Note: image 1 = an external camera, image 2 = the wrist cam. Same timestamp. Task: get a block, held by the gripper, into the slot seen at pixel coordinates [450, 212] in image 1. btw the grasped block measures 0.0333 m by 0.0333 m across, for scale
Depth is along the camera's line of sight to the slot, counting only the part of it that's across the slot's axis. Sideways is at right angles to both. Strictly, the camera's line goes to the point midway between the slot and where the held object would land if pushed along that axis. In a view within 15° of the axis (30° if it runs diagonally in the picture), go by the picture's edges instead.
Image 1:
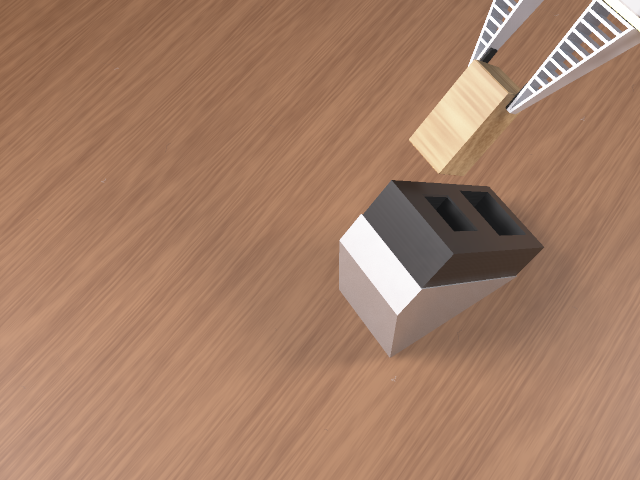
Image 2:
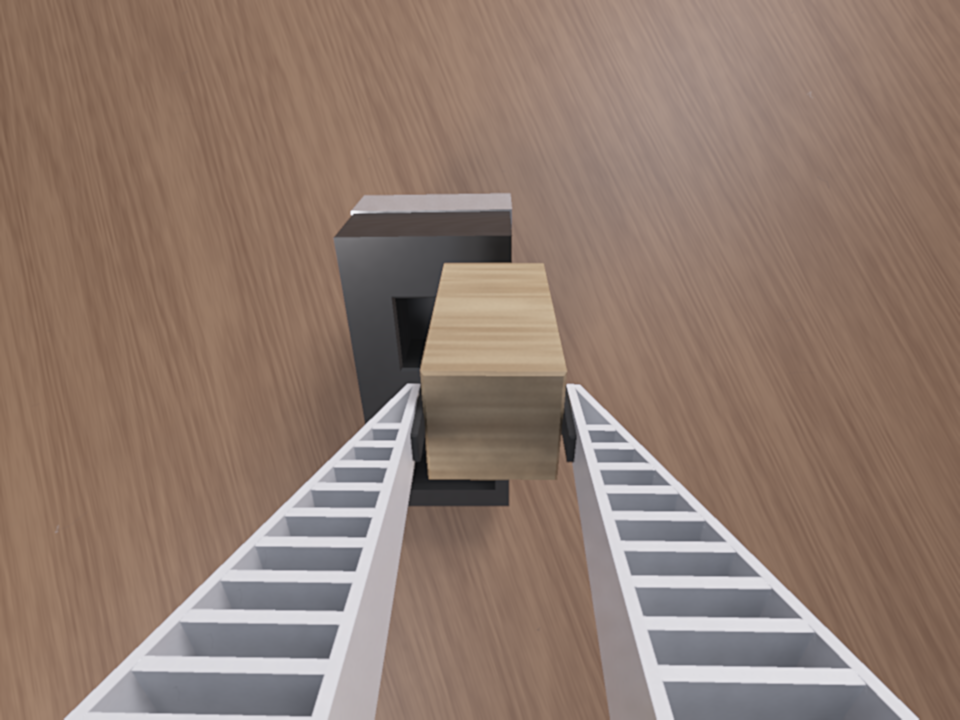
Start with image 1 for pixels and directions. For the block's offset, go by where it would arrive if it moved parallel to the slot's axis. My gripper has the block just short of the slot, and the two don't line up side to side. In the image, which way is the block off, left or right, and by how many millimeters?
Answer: Left, 32.2 mm
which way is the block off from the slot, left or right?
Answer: left
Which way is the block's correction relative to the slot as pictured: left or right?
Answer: Right
